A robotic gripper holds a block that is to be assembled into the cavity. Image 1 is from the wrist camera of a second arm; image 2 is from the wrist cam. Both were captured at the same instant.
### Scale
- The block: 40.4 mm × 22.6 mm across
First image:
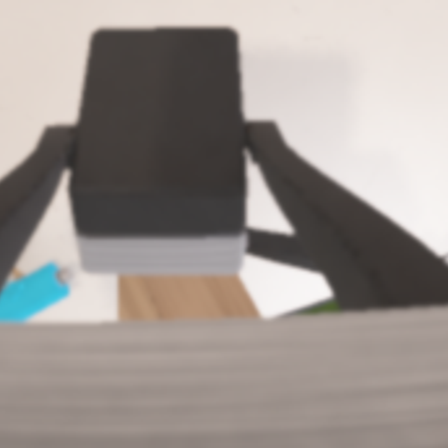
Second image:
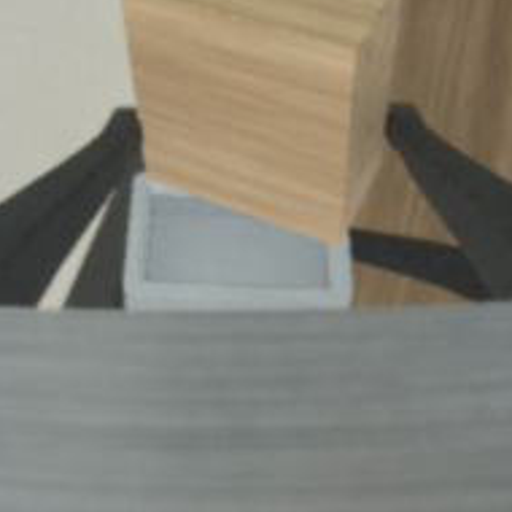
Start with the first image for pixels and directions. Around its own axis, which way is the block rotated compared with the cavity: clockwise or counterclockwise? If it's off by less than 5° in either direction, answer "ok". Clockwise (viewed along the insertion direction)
Clockwise
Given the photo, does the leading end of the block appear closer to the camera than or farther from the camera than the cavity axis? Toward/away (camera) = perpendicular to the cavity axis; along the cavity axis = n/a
Closer
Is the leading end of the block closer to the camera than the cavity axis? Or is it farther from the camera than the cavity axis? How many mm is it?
3 mm closer
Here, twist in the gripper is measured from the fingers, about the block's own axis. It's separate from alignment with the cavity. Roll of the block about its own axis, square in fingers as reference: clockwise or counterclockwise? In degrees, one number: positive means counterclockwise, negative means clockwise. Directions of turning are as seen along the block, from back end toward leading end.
-26
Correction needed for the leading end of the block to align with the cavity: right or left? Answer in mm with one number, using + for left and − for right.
5
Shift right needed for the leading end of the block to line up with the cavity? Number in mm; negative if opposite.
-5
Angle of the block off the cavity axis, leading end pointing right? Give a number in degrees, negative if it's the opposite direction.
5
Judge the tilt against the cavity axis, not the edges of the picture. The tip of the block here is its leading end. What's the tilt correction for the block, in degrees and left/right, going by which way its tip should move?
5° left
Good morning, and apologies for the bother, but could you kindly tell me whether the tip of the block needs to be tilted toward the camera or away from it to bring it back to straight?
Away
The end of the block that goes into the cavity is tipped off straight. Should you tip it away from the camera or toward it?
away
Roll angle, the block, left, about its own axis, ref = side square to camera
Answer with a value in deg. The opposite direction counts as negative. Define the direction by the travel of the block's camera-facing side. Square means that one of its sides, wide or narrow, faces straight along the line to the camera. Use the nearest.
-32
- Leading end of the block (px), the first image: (192, 279)
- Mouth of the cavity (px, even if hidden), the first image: (165, 181)
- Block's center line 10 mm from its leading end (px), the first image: (189, 299)
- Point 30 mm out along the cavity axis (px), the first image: (169, 266)
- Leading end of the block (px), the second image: (265, 171)
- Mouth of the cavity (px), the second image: (239, 235)
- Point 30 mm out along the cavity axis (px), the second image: (250, 154)
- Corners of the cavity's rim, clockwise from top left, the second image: (152, 188), (326, 197), (331, 282), (145, 274)
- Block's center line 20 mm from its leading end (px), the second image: (263, 97)
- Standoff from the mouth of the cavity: 32 mm
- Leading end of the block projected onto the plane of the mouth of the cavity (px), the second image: (251, 255)
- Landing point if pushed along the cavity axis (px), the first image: (190, 191)
